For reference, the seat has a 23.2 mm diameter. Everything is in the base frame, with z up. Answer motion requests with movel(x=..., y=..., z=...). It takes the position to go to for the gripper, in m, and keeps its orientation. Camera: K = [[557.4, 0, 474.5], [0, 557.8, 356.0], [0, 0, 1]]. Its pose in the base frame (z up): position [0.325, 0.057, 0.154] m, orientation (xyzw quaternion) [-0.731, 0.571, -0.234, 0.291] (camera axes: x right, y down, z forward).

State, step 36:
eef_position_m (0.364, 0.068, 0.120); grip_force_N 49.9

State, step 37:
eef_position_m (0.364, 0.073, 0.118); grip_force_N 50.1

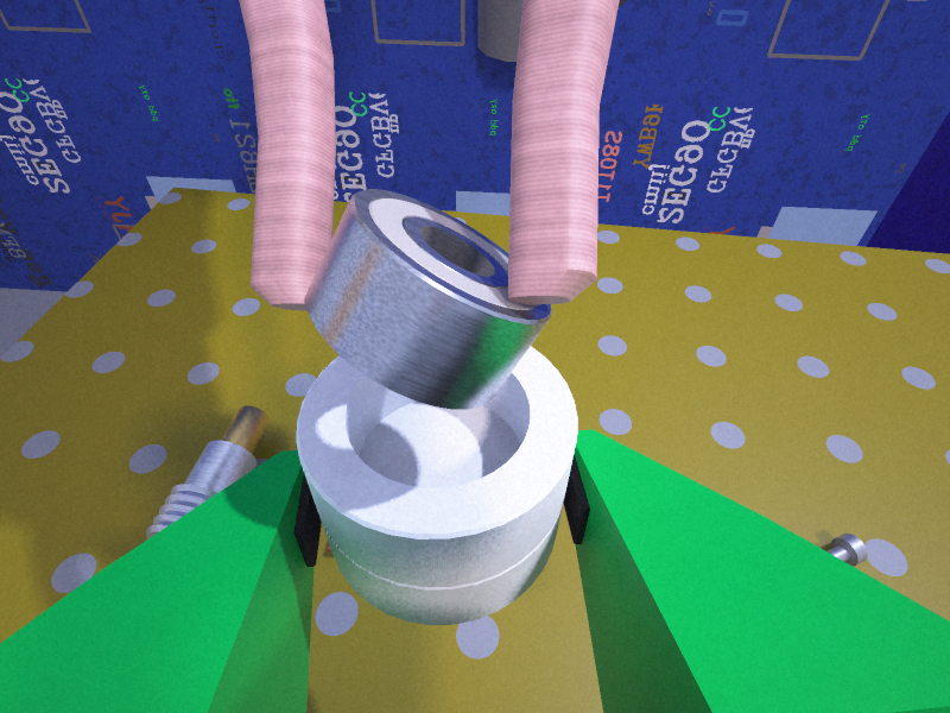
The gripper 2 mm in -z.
movel(x=0.364, y=0.073, z=0.116)

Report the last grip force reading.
50.1 N

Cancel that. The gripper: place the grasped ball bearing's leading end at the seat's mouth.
movel(x=0.366, y=0.071, z=0.104)

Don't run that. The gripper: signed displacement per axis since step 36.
(0.000, 0.005, -0.002)
